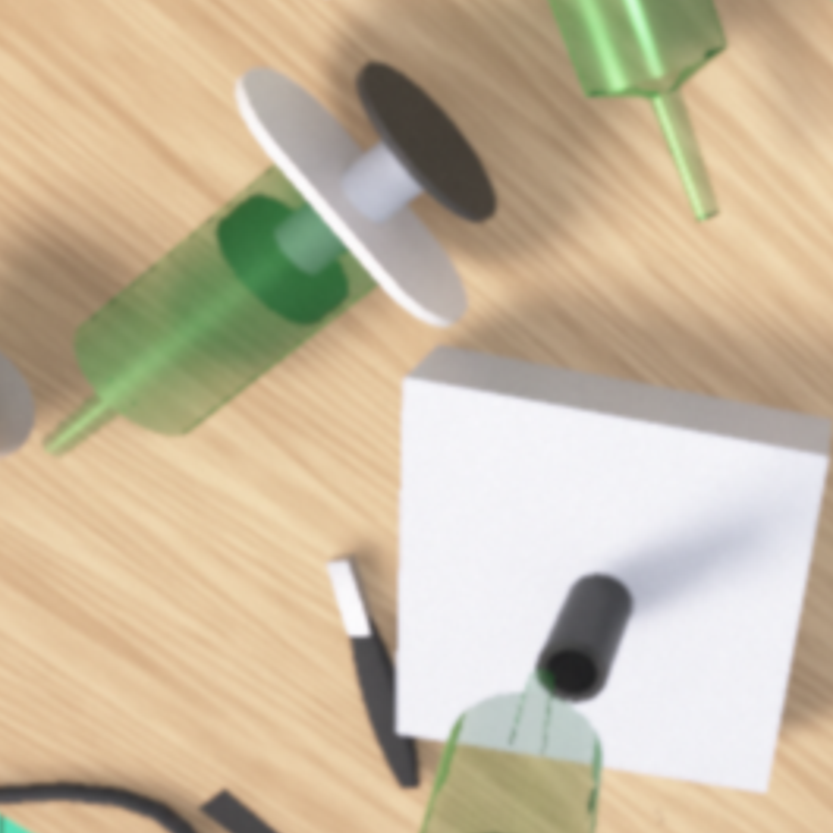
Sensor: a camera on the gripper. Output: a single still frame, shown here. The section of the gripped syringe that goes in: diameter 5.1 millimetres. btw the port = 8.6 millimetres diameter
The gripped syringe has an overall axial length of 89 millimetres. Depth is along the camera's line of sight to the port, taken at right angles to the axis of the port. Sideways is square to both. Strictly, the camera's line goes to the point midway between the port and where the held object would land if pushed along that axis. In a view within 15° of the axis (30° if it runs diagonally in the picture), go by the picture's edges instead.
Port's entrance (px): (571, 672)
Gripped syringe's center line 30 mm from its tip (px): (518, 789)
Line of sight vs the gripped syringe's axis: 32°
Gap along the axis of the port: 3 mm
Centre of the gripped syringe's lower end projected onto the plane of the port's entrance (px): (544, 670)

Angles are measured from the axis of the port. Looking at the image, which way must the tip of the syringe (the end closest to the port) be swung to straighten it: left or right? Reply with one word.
right

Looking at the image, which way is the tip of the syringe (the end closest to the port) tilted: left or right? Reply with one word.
left

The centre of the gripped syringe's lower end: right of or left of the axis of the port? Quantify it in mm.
Left, 4 mm

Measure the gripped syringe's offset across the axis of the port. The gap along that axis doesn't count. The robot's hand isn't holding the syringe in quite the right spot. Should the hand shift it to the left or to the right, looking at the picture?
It should shift it to the right.
